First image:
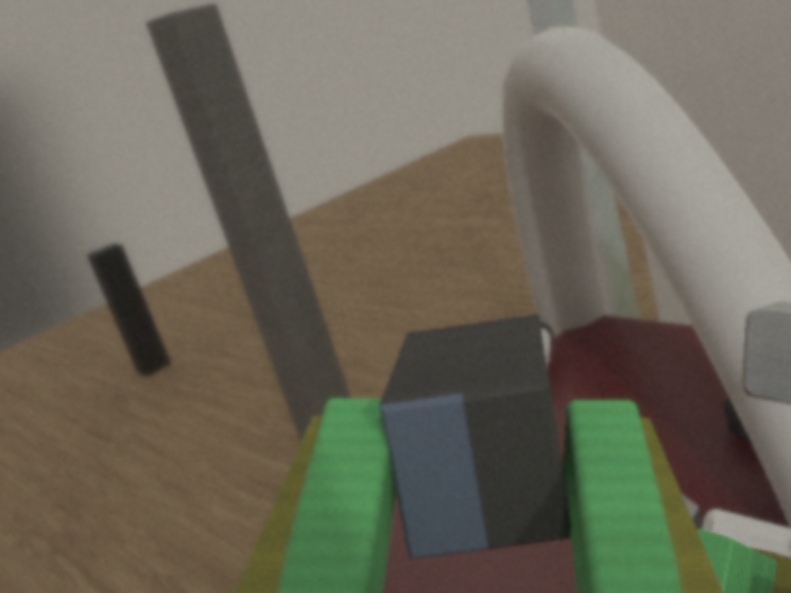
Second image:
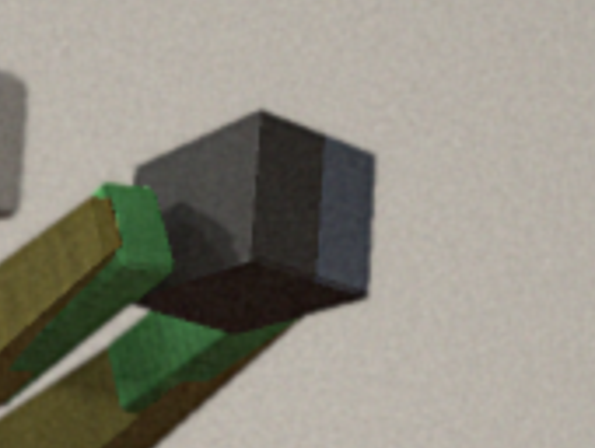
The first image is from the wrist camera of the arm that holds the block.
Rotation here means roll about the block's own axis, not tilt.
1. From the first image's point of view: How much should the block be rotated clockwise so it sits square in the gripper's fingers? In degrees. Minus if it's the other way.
9
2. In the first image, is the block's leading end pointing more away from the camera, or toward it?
away
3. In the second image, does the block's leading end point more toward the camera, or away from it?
toward
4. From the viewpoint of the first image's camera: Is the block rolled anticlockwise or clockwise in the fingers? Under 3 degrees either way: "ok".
anticlockwise
